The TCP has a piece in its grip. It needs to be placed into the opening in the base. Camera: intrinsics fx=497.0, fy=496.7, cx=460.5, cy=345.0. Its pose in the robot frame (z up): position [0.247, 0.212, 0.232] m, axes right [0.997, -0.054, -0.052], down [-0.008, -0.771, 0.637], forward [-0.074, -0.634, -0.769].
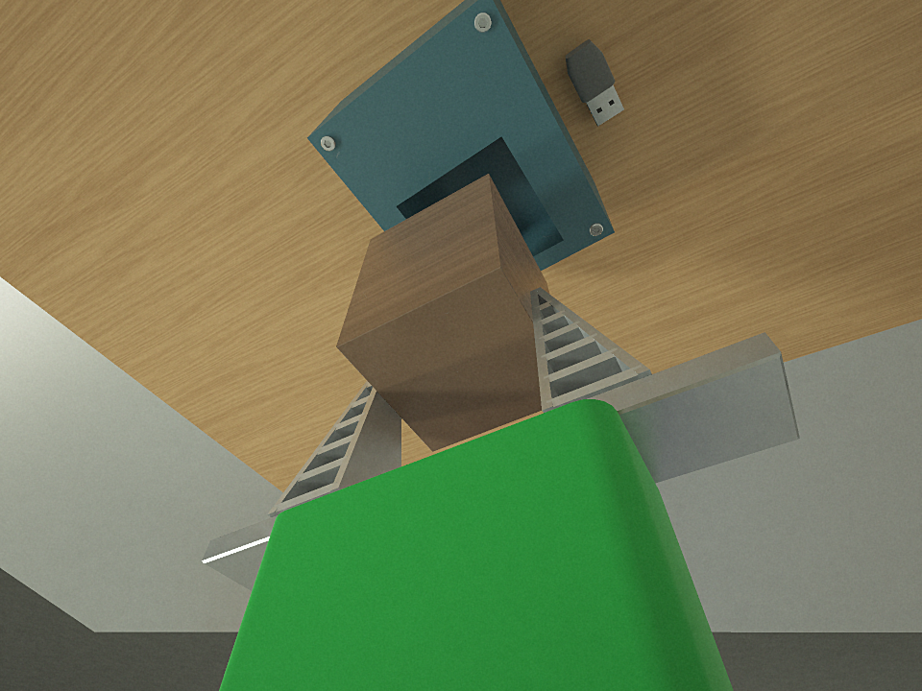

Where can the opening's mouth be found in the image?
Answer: [481, 223]

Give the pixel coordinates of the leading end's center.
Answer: [461, 261]

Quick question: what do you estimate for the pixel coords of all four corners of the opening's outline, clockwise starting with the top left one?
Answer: [396, 206], [501, 136], [563, 240], [464, 293]

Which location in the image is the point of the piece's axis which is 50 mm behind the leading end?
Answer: [461, 347]

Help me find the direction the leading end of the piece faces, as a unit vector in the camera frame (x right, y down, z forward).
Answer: [0.00, -0.62, 0.79]

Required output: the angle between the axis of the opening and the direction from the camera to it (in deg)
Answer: 26 deg

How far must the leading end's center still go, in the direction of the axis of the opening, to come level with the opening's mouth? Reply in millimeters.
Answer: 23.8 mm

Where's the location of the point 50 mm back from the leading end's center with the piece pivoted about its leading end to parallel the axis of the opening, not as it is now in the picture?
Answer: [452, 351]

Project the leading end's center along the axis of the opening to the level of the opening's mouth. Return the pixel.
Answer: [464, 230]

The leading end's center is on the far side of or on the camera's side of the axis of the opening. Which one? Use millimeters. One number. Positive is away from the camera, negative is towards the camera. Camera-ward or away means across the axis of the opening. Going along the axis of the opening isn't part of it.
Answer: 3.6

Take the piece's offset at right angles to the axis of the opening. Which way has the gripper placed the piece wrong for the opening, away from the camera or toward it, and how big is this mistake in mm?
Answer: Away from the camera, 3.6 mm.

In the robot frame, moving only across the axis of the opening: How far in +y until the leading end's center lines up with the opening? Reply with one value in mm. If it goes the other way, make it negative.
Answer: 3.0

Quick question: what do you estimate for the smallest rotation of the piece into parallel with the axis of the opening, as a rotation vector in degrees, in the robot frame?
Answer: [1, -3, 0]

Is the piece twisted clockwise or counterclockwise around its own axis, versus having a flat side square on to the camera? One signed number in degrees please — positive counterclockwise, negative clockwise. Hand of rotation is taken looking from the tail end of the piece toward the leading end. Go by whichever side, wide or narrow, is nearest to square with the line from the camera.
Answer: 29

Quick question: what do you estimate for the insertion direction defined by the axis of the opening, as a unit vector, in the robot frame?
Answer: [0.00, 0.00, -1.00]

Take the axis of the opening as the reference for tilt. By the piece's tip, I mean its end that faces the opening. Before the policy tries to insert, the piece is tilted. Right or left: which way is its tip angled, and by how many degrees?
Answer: Left, 3 degrees

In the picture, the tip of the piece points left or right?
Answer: left

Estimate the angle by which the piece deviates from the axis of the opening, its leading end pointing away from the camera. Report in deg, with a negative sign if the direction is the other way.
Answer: 2

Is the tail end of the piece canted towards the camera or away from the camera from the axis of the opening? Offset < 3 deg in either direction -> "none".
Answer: none

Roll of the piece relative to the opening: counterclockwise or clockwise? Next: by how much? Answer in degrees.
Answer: clockwise, 5 deg

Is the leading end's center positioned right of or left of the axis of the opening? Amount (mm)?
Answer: left, 6.3 mm

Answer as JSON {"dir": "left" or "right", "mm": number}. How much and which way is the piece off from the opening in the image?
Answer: {"dir": "left", "mm": 6.3}

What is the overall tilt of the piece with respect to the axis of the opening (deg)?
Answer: 3 deg
